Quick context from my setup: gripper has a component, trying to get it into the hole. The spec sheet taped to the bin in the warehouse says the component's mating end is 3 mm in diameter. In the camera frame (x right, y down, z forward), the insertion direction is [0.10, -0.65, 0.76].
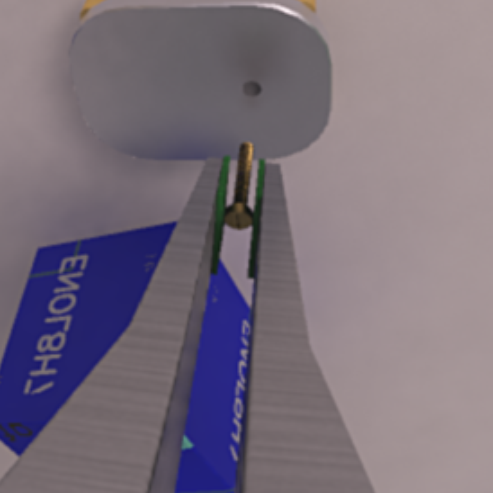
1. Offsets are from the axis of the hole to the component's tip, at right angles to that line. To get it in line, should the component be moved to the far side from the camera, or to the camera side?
To the camera side, 10 mm.
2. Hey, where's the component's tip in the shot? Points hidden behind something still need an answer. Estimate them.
(246, 146)
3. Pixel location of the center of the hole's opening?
(251, 89)
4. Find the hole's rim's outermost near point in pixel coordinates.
(252, 81)
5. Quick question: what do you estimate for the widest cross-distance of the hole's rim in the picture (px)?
19 px
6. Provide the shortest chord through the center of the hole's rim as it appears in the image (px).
15 px
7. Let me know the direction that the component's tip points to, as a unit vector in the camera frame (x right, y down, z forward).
[0.10, -0.65, 0.76]
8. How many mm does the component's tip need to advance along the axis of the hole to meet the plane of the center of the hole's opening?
7 mm
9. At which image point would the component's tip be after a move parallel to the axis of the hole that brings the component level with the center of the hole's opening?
(249, 125)
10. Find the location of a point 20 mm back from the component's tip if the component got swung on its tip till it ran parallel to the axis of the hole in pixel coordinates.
(238, 217)
